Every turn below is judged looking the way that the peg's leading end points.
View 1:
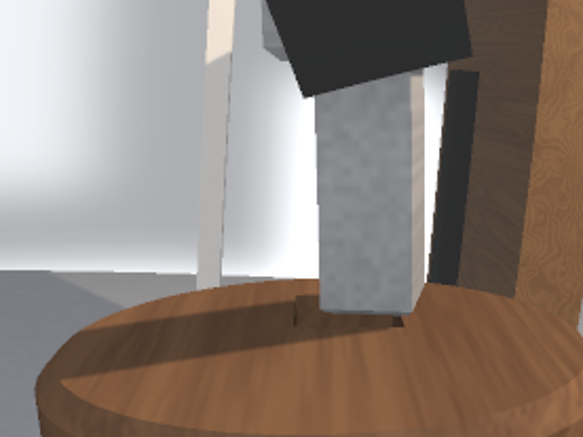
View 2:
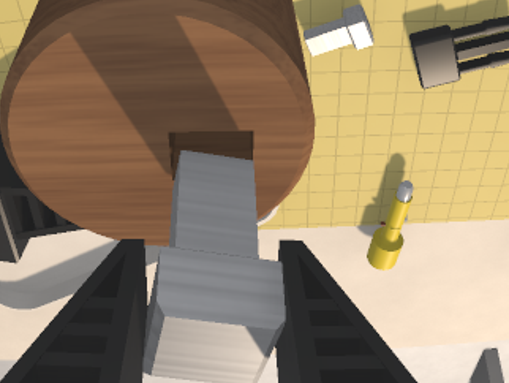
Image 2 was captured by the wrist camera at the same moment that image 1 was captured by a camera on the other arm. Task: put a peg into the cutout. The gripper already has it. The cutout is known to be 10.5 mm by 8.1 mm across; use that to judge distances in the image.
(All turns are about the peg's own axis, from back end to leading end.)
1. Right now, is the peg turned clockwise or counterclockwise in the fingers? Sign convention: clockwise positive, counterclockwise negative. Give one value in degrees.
11
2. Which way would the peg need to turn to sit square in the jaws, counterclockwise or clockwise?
Counterclockwise
